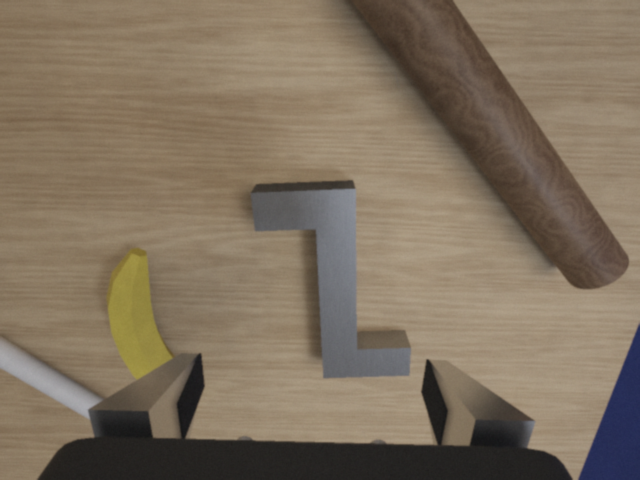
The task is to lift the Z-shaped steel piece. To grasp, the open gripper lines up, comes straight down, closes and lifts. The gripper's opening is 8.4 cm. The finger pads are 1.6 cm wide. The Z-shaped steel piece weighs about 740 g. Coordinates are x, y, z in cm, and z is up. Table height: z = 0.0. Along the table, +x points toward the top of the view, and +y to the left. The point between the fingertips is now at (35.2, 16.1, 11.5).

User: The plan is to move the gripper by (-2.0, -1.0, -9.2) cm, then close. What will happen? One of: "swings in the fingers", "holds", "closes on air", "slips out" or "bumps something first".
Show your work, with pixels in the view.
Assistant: Open fingertips: (264, 293) and (401, 297)
Their height above the table: 2.3 cm
Way in: clear.
Between the pads: nothing. They close 0.3 cm short of it.
Answer: closes on air

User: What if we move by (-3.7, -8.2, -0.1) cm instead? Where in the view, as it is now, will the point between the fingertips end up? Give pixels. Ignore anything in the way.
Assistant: (510, 442)

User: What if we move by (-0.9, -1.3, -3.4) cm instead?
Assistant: (343, 338)

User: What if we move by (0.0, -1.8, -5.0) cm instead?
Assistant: (350, 303)

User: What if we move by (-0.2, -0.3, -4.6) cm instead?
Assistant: (320, 312)
